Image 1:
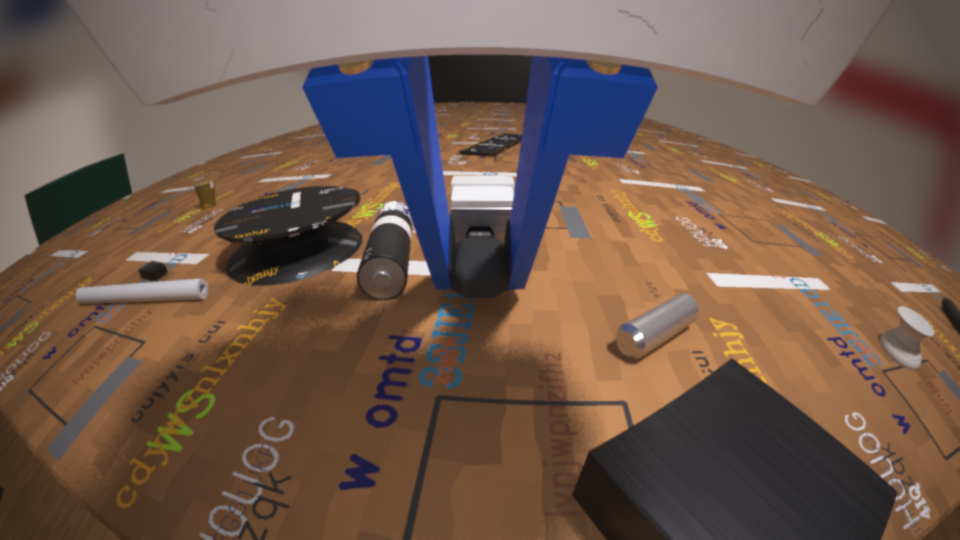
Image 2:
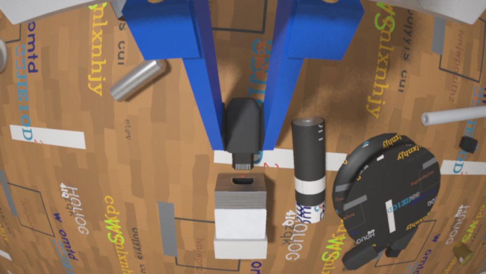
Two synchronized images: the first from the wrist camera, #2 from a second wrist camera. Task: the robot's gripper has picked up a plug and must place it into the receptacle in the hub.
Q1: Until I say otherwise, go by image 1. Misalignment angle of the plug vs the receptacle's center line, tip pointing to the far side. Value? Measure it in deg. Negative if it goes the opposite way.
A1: 0

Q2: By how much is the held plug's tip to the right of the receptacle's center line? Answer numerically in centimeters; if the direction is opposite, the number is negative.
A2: 0.00

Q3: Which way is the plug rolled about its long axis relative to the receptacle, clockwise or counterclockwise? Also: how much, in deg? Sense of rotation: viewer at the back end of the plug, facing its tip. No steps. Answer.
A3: 0°

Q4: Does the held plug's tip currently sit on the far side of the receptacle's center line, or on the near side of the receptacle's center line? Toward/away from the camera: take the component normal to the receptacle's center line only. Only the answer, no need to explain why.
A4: Near side
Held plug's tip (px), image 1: (479, 240)
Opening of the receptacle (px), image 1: (480, 234)
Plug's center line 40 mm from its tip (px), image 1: (479, 285)
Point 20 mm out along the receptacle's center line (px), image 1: (480, 252)
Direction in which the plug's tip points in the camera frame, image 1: [0.00, -0.47, 0.88]
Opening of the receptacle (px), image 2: (242, 181)
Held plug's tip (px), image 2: (243, 167)
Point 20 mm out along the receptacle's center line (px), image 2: (242, 152)
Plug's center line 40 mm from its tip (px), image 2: (243, 103)
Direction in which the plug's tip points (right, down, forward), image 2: [0.00, 0.95, 0.32]
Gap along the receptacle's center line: 1.07 cm
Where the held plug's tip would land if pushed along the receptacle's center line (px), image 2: (243, 182)
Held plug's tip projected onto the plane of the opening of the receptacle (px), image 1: (479, 231)
